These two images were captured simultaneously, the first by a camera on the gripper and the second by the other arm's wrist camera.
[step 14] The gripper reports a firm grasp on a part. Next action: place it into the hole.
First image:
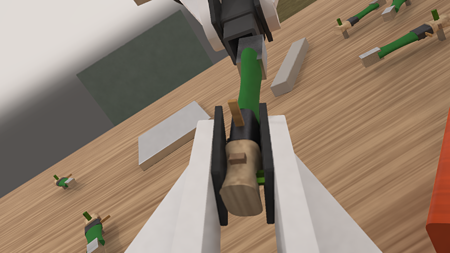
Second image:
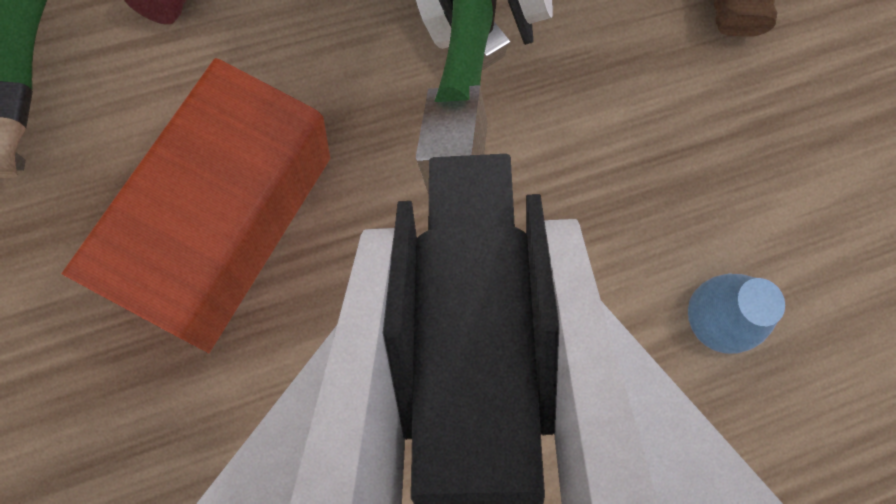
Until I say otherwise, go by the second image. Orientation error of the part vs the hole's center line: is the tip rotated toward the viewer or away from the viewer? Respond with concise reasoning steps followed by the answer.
Tip at (448, 176)
30 mm back along its center line: (468, 39)
If it were straight, that would be at (447, 31)
The difference has a component of 7.7 px away from the viewer
At about 4.56 px/mm, that's 7.7 / 4.56 = 1.7 mm
Its tail end leans asin(1.7 / 30) = 3° that way, so its tip points toward the viewer
Final answer: Toward

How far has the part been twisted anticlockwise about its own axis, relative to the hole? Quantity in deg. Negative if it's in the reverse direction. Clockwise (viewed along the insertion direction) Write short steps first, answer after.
Across its tip, its midline runs from (422, 177) to (474, 175)
Matched to the hole, that would run from (422, 175) to (474, 177)
So it's rolled about 7° clockwise
Final answer: -7

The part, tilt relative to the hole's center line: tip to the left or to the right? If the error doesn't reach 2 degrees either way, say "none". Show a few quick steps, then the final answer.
Tip at (448, 176)
30 mm back along its center line: (468, 39)
If it were straight, that would be at (447, 31)
The difference has a component of 20.6 px to the right
At about 5.96 px/mm, that's 20.6 / 5.96 = 3.5 mm
Its tail end leans asin(3.5 / 30) = 7° that way, so its tip points to the left
Final answer: Left

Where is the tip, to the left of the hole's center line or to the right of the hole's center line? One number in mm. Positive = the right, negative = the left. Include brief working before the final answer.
Tip at (448, 176), hole at (471, 179)
Gap along the axis ≈ 0.8 mm
Pushed straight in, it lands at (448, 181)
Its miss has a component of 23.2 px to the left
Scale that way ≈ 6.9 px/mm
Offset = 23.2 / 6.9 = 3.4 mm
Final answer: -3.4

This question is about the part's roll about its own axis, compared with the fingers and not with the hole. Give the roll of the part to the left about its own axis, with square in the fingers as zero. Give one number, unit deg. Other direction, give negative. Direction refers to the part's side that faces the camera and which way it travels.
-10
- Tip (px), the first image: (253, 46)
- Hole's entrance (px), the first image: (243, 47)
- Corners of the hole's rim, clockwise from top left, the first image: (227, 41), (251, 32), (259, 53), (236, 61)
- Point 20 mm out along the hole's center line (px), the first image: (245, 78)
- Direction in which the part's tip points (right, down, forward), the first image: [0.10, -0.71, 0.69]
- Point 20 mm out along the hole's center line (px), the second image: (468, 77)
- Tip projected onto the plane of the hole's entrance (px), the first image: (253, 44)
